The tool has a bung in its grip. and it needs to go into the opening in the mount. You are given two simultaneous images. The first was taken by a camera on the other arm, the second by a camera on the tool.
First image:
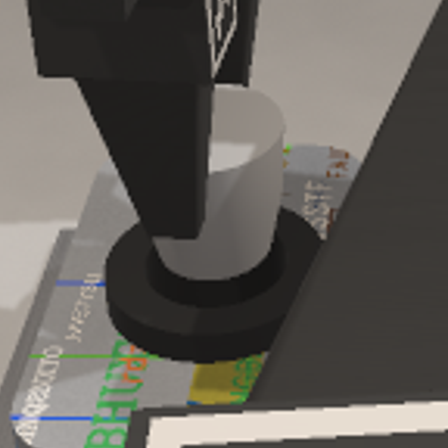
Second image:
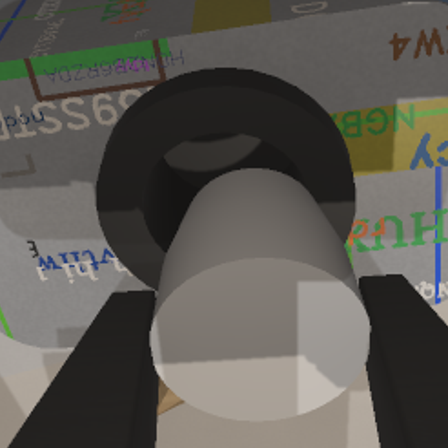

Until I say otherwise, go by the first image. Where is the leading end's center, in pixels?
[215, 244]

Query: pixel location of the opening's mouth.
[216, 261]

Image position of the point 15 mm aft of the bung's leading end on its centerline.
[209, 173]

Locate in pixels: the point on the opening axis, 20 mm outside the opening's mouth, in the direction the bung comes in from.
[210, 168]

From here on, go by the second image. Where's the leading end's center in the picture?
[253, 226]

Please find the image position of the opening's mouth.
[226, 208]

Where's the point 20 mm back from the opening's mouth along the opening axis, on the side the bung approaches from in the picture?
[223, 292]

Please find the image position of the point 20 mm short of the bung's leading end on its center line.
[258, 320]

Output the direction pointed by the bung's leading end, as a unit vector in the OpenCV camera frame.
[-0.02, -0.63, 0.78]

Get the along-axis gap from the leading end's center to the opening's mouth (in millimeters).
7 mm

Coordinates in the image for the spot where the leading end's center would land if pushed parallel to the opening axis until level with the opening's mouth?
[252, 200]

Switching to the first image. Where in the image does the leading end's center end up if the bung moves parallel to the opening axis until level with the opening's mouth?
[217, 276]

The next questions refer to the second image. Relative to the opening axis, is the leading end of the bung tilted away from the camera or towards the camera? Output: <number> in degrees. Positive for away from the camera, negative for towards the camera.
-1

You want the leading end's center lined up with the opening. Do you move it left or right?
Left

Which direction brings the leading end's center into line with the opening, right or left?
Left

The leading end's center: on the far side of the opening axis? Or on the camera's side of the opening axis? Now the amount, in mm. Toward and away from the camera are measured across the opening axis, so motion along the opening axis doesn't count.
Camera's side, 1 mm

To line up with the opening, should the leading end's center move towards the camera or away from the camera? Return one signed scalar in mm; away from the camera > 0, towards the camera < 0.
1
